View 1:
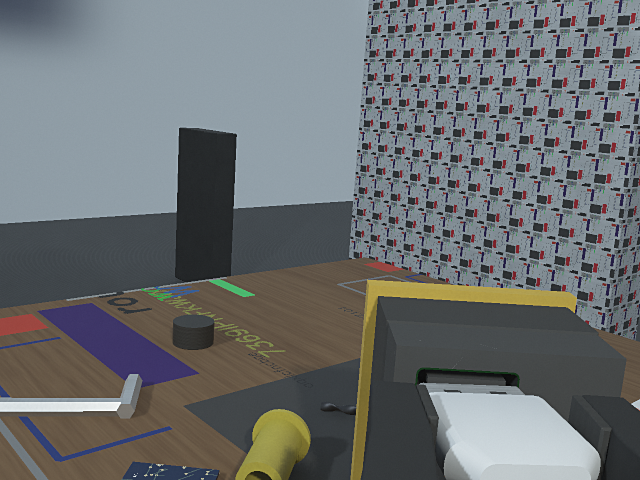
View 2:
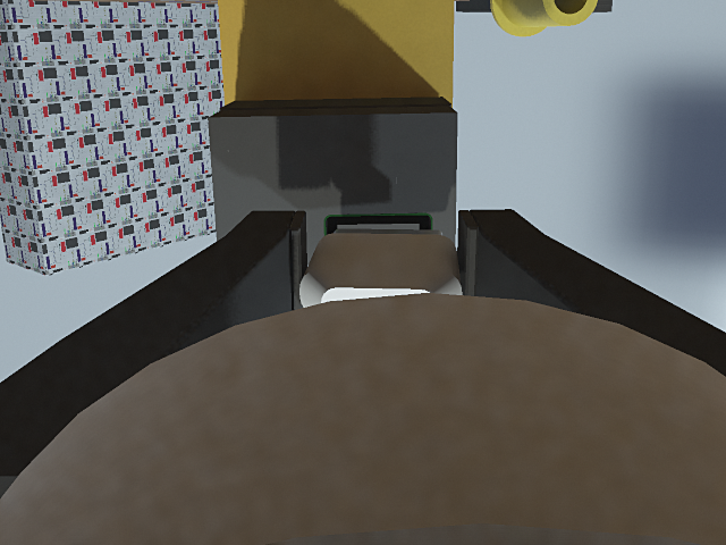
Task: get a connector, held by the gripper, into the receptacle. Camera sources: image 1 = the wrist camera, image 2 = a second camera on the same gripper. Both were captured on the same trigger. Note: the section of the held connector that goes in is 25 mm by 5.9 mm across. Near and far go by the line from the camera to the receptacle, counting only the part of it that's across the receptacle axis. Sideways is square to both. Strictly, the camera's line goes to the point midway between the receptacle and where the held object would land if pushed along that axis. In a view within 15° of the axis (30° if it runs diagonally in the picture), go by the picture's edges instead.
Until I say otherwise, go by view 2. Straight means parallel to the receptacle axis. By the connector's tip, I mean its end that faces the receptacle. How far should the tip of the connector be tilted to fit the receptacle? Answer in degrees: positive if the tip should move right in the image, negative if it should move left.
-4°
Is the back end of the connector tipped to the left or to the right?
left
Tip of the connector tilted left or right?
Right
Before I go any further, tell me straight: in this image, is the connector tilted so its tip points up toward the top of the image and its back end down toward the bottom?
Yes
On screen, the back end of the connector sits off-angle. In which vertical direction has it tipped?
Down
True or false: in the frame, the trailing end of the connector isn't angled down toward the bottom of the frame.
False
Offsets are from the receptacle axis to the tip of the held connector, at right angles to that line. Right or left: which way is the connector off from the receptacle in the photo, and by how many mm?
Right, 2.1 mm
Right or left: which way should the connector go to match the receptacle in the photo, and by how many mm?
Left, 2.1 mm
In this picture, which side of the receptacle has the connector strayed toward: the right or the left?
It has strayed toward the right.
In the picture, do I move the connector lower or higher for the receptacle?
Move it higher in the picture.
